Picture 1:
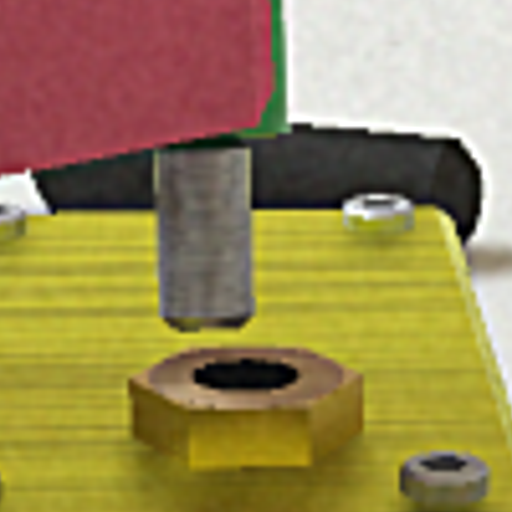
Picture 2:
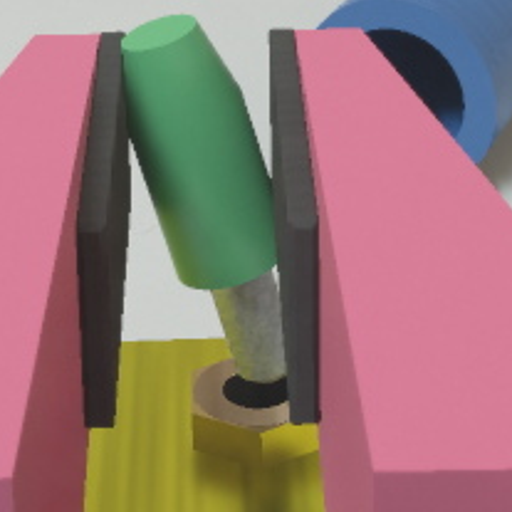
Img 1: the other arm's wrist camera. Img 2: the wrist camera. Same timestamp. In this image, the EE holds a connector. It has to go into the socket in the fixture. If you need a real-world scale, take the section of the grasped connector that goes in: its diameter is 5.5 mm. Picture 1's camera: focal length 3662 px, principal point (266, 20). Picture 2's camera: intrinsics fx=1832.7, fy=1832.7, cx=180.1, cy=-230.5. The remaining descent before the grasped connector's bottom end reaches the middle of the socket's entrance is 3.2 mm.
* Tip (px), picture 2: (270, 369)
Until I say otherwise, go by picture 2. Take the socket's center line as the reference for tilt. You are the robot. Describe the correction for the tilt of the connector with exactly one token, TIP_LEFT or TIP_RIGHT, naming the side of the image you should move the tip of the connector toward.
TIP_LEFT
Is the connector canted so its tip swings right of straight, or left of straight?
Right
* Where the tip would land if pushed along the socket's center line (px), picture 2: (271, 402)
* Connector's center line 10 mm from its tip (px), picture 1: (202, 153)
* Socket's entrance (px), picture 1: (245, 376)
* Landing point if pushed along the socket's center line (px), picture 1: (207, 382)
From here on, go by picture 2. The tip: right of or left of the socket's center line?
Right
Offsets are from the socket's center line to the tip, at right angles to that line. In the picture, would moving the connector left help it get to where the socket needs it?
Yes
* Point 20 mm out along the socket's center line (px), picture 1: (242, 35)
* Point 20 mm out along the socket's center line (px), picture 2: (250, 174)
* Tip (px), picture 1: (207, 329)
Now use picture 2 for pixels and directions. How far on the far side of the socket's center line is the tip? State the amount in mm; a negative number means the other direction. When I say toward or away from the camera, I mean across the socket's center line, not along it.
-2.2
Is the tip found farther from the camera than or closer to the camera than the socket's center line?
Closer
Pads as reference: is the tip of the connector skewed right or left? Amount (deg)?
Right, 16°
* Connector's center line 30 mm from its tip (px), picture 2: (165, 52)
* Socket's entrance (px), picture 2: (258, 389)
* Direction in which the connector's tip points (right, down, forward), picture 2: [0.30, 0.93, 0.22]
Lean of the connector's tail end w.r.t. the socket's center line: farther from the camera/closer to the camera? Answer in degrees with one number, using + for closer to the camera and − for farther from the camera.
1
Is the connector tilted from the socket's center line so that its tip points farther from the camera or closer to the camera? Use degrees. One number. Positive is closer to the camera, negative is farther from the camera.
-1
